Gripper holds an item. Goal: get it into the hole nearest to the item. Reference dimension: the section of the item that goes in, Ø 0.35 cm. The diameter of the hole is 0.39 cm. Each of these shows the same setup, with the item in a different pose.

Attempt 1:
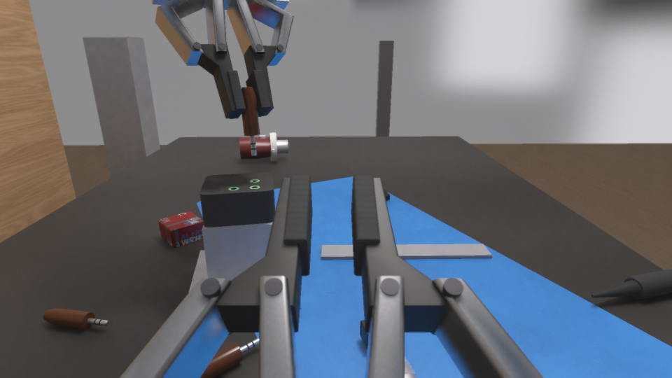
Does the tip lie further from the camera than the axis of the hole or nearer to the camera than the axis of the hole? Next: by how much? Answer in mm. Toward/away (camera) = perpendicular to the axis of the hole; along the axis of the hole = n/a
2.8 mm nearer
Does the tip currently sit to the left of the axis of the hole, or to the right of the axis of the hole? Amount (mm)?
0.9 mm right
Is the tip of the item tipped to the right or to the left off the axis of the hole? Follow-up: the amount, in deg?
2° right
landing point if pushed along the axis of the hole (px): x=256, y=182
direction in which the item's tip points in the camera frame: [0.05, 0.96, 0.26]

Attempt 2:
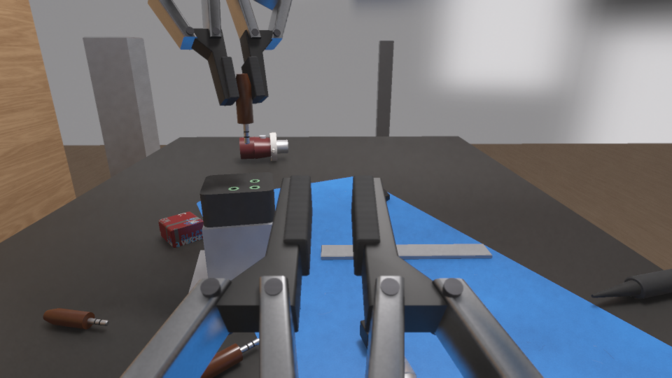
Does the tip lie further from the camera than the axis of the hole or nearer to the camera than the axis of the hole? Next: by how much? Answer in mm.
1.1 mm nearer
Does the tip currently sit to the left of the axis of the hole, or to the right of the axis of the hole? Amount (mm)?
3.2 mm left
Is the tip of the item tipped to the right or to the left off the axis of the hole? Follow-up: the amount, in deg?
0°
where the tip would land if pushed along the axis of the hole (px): x=250, y=181
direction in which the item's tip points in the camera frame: [0.00, 0.94, 0.34]

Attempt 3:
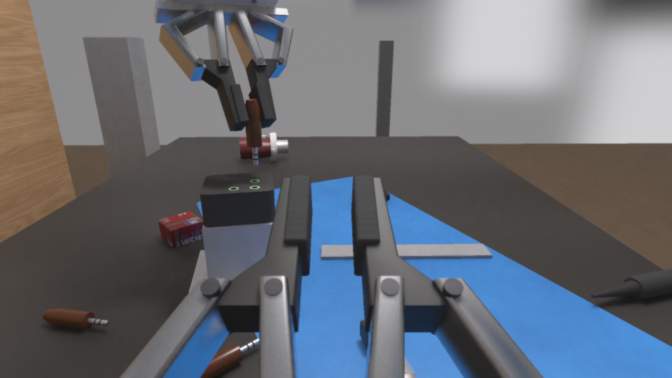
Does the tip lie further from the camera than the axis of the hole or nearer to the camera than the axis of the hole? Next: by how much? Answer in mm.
1.6 mm further
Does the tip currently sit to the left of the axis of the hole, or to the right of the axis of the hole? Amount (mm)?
1.6 mm right
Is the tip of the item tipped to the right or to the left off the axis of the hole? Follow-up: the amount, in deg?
0°
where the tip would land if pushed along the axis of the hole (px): x=257, y=180
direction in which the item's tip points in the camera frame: [0.00, 0.94, 0.34]

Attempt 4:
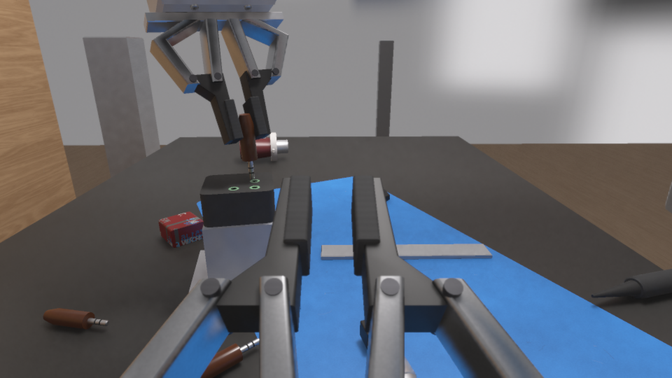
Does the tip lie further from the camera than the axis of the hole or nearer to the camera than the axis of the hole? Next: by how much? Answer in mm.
0.7 mm further
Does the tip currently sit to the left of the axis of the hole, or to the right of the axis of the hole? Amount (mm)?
1.6 mm left
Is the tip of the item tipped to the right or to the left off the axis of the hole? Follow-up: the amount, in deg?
3° right
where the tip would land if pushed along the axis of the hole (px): x=252, y=180
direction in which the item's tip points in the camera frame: [0.04, 0.93, 0.36]

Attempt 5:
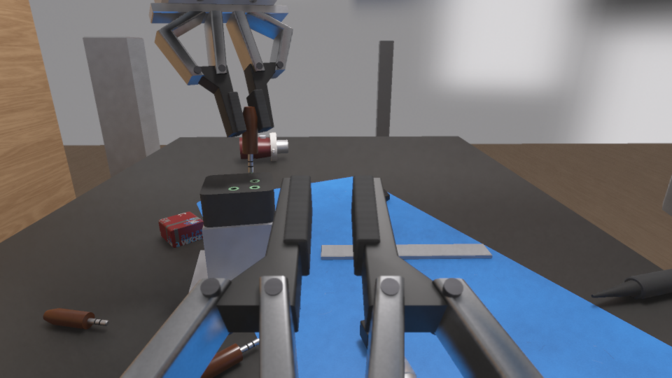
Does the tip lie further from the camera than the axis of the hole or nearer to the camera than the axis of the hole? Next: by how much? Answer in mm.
0.6 mm further
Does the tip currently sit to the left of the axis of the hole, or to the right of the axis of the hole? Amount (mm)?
2.3 mm left
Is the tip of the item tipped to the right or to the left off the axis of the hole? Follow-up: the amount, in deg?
3° left
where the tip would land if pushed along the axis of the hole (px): x=251, y=181
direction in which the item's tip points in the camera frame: [-0.04, 0.96, 0.28]

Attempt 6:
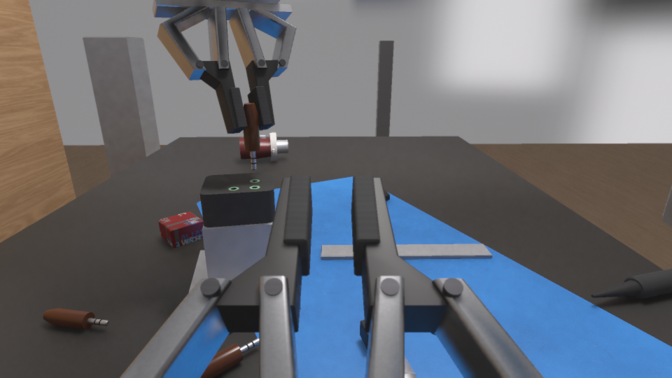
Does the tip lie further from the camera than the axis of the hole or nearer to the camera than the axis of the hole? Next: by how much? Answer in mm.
0.0 mm
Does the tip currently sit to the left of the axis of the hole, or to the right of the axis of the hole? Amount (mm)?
0.0 mm
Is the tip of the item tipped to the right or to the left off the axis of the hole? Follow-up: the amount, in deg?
0°
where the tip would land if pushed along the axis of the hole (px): x=254, y=181
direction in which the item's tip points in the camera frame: [0.00, 0.94, 0.34]

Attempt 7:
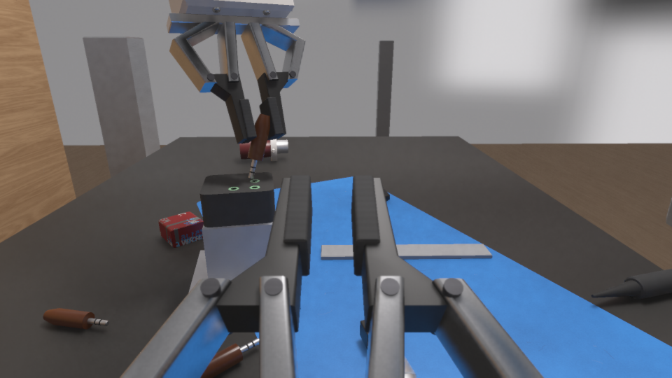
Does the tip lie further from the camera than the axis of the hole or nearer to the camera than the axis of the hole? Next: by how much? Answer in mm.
0.3 mm nearer
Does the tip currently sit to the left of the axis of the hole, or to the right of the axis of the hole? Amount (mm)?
2.6 mm left
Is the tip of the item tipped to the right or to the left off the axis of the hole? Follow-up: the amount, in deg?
16° left
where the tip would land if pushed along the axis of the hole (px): x=251, y=181
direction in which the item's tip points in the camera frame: [-0.24, 0.96, 0.13]

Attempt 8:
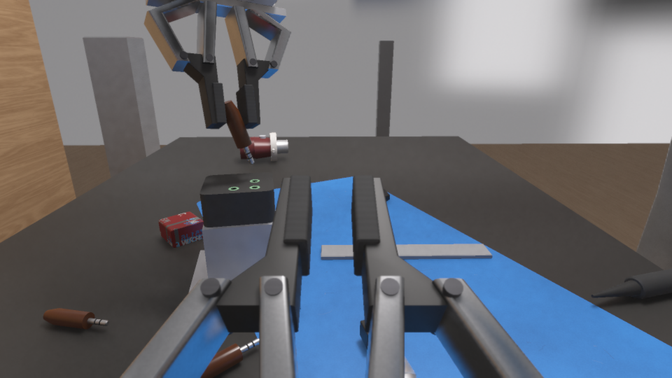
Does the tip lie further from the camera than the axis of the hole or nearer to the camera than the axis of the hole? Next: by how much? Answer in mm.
3.2 mm further
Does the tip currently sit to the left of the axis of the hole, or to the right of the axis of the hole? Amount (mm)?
0.9 mm left
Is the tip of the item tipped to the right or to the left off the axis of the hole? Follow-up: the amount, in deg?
17° right
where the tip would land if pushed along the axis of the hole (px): x=253, y=179
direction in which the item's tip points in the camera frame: [0.28, 0.85, 0.44]
